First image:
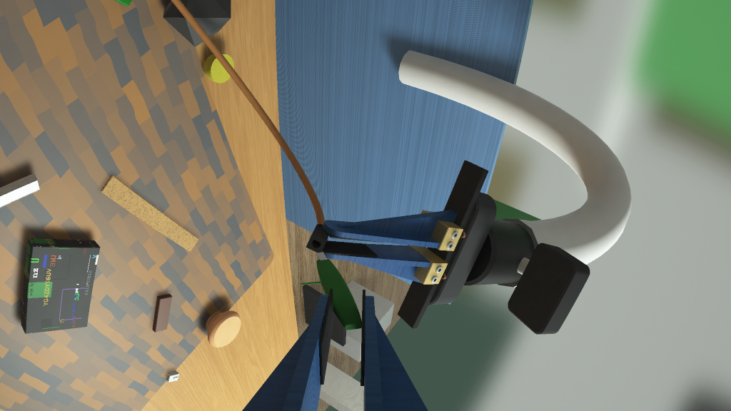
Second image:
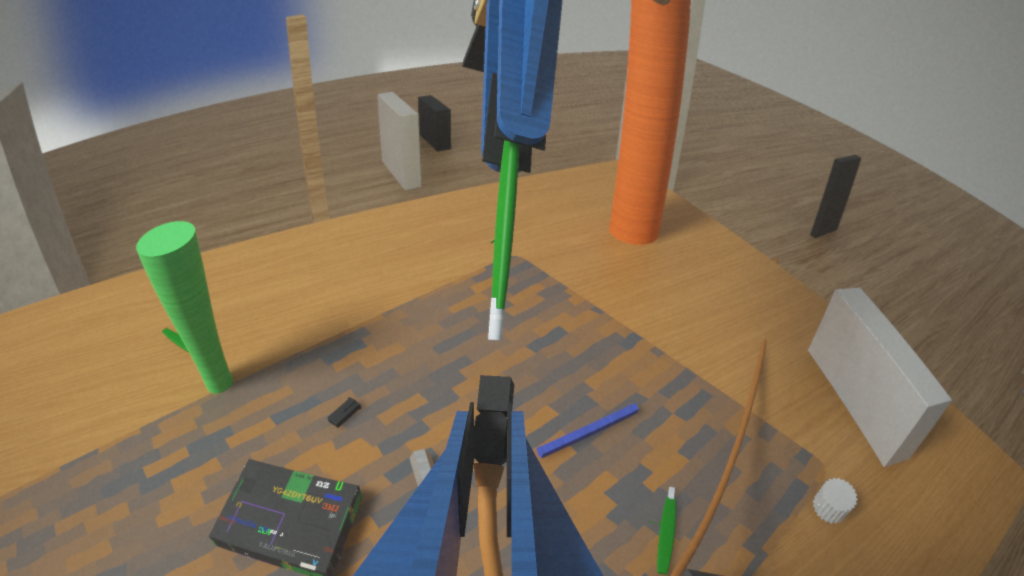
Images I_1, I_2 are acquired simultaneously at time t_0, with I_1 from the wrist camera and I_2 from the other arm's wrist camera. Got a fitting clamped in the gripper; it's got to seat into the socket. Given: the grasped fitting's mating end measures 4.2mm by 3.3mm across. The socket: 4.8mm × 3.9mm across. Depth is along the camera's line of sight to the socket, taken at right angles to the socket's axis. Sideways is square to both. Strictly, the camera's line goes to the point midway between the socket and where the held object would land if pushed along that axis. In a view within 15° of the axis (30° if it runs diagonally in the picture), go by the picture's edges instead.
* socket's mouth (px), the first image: x=316, y=243
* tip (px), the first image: x=320, y=254
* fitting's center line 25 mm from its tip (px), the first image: x=330, y=276
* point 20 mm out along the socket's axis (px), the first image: x=312, y=254
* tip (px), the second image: x=495, y=340
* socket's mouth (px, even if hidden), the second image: x=497, y=380
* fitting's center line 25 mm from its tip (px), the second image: x=502, y=252
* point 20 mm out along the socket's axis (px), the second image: x=504, y=313
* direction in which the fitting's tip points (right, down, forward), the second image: [-0.07, 0.99, -0.14]
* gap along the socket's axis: 1.05 cm
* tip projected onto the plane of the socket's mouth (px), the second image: x=491, y=376
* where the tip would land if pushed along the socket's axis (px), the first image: x=321, y=248
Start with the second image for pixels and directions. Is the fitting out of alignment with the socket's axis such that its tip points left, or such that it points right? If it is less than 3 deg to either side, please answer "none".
none
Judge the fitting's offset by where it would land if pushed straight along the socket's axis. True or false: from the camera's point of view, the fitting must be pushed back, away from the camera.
True
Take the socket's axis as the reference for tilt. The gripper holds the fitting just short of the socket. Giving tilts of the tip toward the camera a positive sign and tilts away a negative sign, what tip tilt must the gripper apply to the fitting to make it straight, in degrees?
+16.5°
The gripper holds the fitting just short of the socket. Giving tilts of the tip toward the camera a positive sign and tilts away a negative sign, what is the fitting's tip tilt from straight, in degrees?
-16.5°
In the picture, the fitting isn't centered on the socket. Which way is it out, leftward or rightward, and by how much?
Leftward, 1.7 mm
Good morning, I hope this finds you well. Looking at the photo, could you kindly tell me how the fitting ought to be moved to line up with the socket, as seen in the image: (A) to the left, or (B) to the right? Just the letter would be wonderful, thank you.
B
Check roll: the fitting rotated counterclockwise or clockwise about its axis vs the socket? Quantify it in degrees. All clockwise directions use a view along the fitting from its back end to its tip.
Unclear from this view: somewhere between 15.0 deg counterclockwise and 45.0 deg counterclockwise. A closer look or another angle would help.
